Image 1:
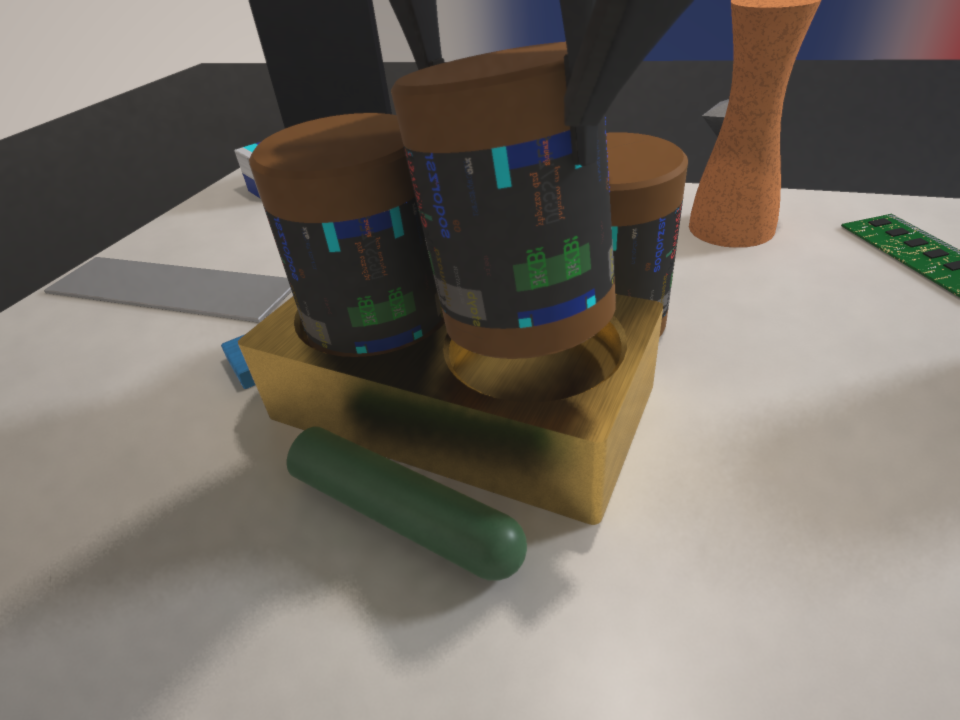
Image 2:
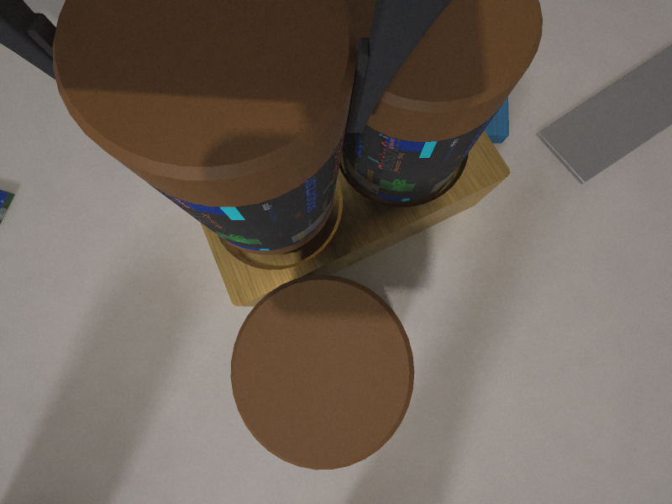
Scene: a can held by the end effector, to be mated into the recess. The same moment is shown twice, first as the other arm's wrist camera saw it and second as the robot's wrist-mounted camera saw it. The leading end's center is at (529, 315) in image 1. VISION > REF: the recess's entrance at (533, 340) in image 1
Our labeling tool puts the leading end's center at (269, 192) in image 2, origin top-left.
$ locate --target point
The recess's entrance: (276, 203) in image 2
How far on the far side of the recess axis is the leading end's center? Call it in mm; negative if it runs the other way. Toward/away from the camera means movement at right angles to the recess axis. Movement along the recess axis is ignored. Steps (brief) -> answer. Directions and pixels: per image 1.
Image 1: leading end at (529, 315), recess at (533, 340)
Image 2: leading end at (269, 192), recess at (276, 203)
Let g be the gap along the axis, d the offset away from image 1's camera, and s the offset to the right in image 1
s ≈ -1.2 mm
In image 1 it looks 9.6 mm out along the axis: 0.8 g + 0.6 d = 9.6
In image 2 it looks 6.3 mm out along the axis: 0.42 g - 0.89 d - 0.17 s = 6.3
Solving: g = 12.7 mm, d = -0.9 mm
Final answer: -0.9
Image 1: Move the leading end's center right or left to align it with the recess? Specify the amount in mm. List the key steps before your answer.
Leading end at (529, 315), recess at (533, 340)
Gap along the axis ≈ 12.6 mm
Pushed straight in, it lands at (530, 341)
Its miss has a component of 2.9 px left
Scale that way ≈ 2.53 px/mm
Offset = 2.9 / 2.53 = 1.1 mm
Final answer: Right, 1.1 mm
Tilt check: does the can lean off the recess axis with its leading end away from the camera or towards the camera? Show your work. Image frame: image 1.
If it were straight, the can would be seen about 55° from end-on
It's seen about 62° from end-on
Its top leans 62 - 55 = 7° away from the camera, so its leading end points towards the camera
Final answer: Towards
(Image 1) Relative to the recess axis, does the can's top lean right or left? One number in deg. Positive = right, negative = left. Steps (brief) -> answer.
Leading end at (529, 315)
50 mm back along its center line: (511, 186)
If it were straight, that would be at (524, 190)
The difference has a component of 13.7 px left
At about 2.99 px/mm, that's 13.7 / 2.99 = 4.6 mm
Its top leans asin(4.6 / 50) = 5° that way, so its leading end points right
Final answer: -5
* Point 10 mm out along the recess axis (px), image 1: (532, 319)
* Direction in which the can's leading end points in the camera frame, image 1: [0.17, 0.83, 0.53]
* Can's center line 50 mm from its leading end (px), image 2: (247, 136)
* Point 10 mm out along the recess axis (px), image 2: (271, 197)
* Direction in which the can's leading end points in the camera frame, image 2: [-0.07, 0.18, 0.98]
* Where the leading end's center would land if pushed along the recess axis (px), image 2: (276, 201)
